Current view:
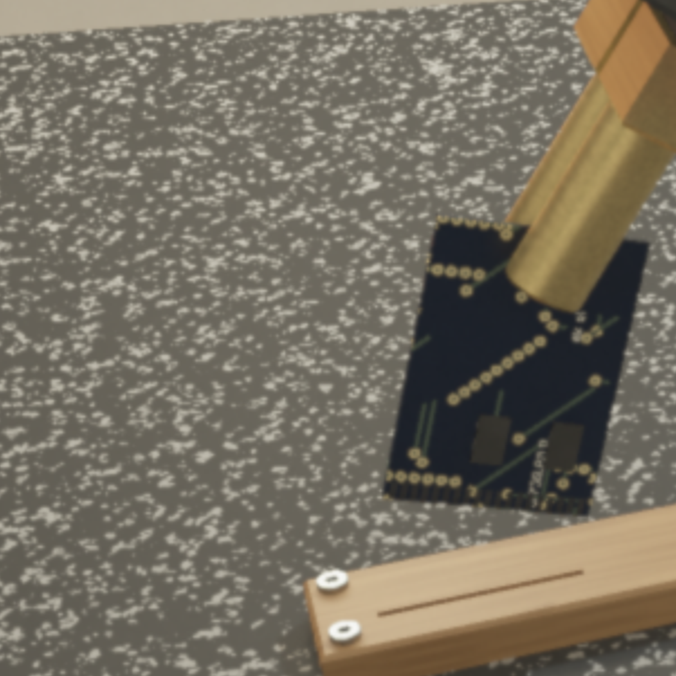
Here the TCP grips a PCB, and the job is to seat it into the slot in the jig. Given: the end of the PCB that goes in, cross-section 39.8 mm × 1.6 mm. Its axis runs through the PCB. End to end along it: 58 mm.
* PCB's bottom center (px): (485, 506)
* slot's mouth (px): (481, 593)
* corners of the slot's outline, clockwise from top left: (376, 612), (582, 569), (584, 574), (378, 617)
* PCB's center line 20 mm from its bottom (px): (505, 413)
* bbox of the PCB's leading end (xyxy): [381, 495, 587, 517]
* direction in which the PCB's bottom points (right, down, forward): [-0.26, 0.88, 0.39]
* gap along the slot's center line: 18.6 mm
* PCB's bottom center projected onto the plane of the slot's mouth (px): (499, 589)

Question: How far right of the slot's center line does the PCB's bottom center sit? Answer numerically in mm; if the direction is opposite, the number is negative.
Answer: 3.5

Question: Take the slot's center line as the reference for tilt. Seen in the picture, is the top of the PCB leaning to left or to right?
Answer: right

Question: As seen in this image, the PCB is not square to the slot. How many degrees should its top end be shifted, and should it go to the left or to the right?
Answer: 19 degrees, to the left

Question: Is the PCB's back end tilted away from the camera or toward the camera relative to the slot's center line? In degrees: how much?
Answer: away, 1°
